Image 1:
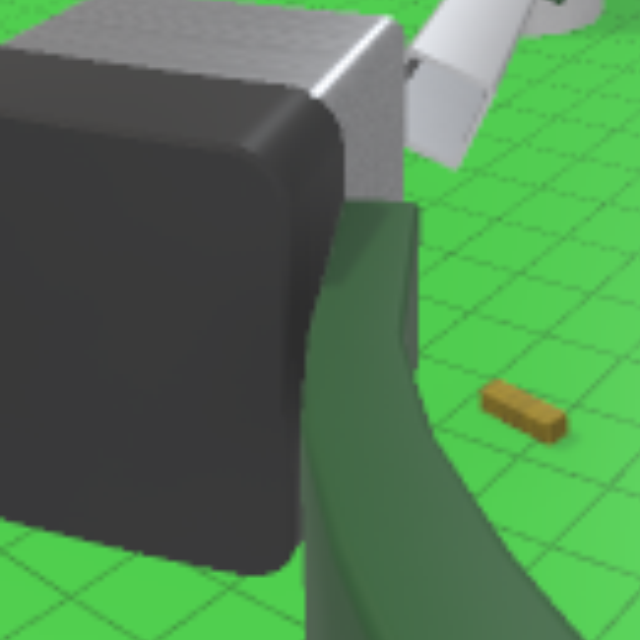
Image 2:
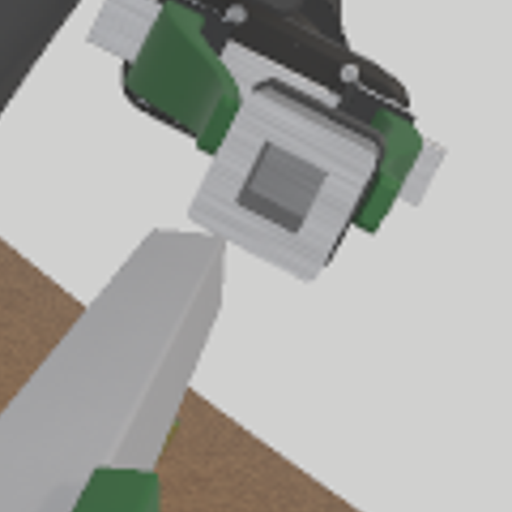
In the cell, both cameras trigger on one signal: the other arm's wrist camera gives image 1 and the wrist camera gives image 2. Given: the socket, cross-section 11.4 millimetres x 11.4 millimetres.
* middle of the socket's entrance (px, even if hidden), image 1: (245, 157)
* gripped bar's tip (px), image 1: (432, 109)
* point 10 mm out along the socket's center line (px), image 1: (287, 115)
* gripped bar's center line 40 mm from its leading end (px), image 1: (483, 19)
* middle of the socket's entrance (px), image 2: (281, 187)
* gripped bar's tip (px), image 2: (185, 269)
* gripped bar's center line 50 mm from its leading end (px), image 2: (113, 390)
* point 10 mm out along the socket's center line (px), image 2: (275, 195)
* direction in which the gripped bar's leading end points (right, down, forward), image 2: [0.00, 0.02, 1.00]
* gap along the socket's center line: 0.0421 m
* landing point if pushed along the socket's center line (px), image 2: (228, 224)
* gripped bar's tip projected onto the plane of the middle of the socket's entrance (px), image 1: (310, 281)

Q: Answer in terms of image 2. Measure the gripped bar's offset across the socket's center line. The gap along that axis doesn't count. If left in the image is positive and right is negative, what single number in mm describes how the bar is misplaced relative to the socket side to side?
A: +8.7 mm

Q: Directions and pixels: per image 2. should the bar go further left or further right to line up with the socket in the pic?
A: further right

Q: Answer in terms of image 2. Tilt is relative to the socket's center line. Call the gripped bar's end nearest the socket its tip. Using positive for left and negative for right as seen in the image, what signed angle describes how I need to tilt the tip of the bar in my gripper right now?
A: -2°

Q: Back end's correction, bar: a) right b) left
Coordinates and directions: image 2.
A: b

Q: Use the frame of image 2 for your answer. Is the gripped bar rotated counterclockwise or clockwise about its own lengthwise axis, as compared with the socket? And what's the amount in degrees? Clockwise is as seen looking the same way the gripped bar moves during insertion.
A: counterclockwise, 23°

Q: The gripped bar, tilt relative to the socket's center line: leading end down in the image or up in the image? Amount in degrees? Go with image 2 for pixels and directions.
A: up, 3°

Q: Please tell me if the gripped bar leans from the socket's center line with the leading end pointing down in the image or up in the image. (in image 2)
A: up

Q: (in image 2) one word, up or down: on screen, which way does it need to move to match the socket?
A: up

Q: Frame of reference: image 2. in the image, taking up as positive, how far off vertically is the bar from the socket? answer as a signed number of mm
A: -6.2 mm
